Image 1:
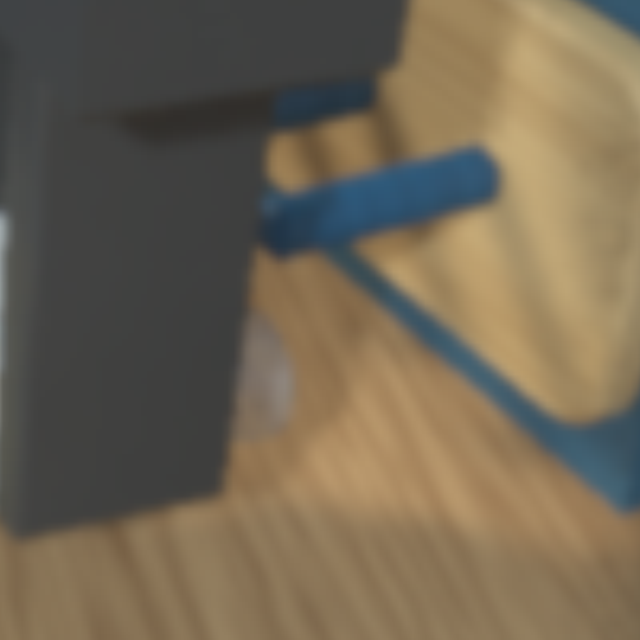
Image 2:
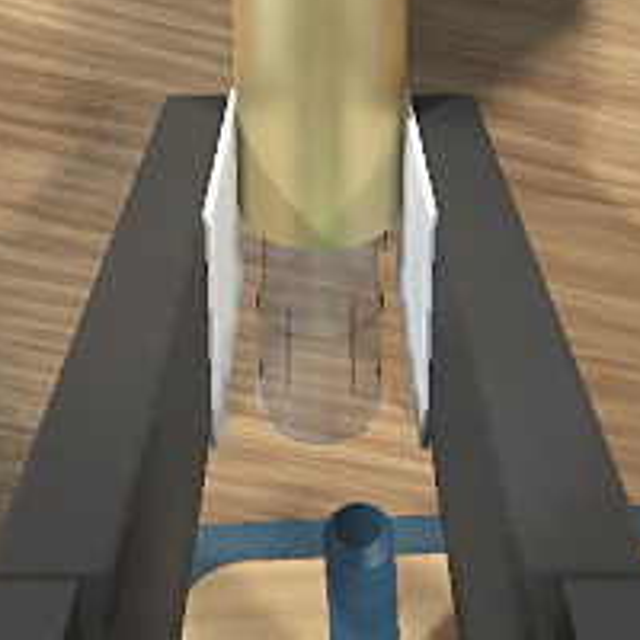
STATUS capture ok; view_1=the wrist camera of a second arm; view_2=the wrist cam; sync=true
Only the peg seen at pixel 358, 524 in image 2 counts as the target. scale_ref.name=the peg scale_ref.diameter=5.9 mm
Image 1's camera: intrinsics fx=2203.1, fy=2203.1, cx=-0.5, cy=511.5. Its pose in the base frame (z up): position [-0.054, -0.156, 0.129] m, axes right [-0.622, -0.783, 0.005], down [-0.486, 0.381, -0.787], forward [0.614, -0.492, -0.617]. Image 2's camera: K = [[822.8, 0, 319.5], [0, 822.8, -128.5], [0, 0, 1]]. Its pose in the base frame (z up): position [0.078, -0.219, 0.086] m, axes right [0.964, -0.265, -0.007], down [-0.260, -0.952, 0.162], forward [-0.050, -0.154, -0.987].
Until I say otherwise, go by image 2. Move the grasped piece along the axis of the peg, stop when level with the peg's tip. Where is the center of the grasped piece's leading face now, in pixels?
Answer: (320, 403)
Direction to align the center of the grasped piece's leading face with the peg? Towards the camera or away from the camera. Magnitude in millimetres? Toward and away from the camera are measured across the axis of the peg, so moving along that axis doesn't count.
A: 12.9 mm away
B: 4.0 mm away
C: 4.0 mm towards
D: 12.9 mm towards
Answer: D
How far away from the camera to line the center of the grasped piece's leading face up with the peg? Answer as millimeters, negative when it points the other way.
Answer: -12.9
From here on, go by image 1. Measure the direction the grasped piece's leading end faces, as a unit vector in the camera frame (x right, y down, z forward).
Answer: [0.92, -0.20, 0.34]
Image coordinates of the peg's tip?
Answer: (264, 232)
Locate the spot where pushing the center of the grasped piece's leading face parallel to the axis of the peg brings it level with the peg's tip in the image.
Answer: (272, 368)
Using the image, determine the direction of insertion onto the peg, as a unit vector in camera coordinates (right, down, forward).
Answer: [0.90, -0.27, 0.35]
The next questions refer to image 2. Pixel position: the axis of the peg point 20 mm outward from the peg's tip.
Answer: (345, 306)
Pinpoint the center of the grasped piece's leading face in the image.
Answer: (319, 393)
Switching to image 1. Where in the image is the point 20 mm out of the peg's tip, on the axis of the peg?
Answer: (66, 284)
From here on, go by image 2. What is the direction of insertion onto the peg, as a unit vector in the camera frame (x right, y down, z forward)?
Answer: [0.06, 0.99, 0.16]
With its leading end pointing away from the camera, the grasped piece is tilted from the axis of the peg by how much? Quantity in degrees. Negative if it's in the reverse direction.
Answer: 3
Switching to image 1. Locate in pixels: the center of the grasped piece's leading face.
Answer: (262, 371)
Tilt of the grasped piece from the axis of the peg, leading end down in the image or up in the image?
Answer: down
